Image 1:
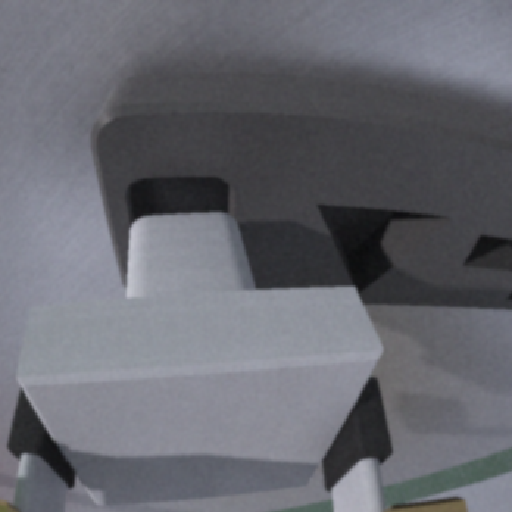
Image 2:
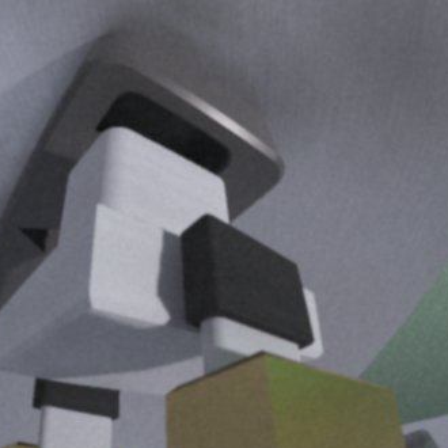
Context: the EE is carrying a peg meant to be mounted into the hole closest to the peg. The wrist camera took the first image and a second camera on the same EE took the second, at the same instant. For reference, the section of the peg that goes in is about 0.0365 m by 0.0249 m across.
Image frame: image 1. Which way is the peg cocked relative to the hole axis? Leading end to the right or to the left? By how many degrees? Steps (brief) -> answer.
Leading end at (185, 275)
30 mm back along its center line: (195, 372)
If it were straight, that would be at (179, 381)
The difference has a component of 14.4 px to the right
At about 4.85 px/mm, that's 14.4 / 4.85 = 3.0 mm
Its rear end leans asin(3.0 / 30) = 6° that way, so its leading end points to the left
Answer: left, 6 degrees
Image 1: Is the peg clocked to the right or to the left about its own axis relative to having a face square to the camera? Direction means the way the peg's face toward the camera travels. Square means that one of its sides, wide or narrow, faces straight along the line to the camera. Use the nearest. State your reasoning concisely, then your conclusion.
Across its leading end, its midline runs from (135, 278) to (234, 273)
Square to the camera, that would run from (136, 281) to (234, 271)
So it's rolled about 3° to the right
Answer: right
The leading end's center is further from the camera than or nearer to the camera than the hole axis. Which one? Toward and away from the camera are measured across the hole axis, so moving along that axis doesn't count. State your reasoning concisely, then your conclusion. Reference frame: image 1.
Image 1: leading end at (185, 275), hole at (182, 236)
Image 2: leading end at (147, 181), hole at (156, 152)
Let g be the gap along the axis, d the offset away from image 1's camera, and s the offset to the right in image 1
s ≈ 1.3 mm
In image 1 it looks 9.7 mm out along the axis: 0.67 g + 0.75 d - 0.01 s = 9.7
In image 2 it looks 7.6 mm out along the axis: 0.59 g - 0.5 d + 0.63 s = 7.6
Solving: g = 12.8 mm, d = 1.5 mm
Answer: further
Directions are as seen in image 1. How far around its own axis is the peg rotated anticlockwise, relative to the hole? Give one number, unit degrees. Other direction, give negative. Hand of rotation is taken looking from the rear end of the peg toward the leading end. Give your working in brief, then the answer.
Across its leading end, its midline runs from (135, 278) to (234, 273)
Matched to the hole, that would run from (136, 280) to (234, 271)
So it's rolled about 2° clockwise
Answer: -2
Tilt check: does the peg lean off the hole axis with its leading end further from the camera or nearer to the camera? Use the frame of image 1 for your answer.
further
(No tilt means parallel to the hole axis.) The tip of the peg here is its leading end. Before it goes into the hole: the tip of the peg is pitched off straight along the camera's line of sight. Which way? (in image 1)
Away from the lens
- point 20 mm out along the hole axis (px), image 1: (178, 292)
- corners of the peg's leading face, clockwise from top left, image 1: (128, 217), (239, 212), (230, 322), (142, 327)
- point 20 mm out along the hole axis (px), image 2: (154, 201)
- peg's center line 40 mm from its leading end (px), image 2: (145, 331)
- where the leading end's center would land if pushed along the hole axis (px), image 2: (149, 152)
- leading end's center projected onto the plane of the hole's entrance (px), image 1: (187, 241)
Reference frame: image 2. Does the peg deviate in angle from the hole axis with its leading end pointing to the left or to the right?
left
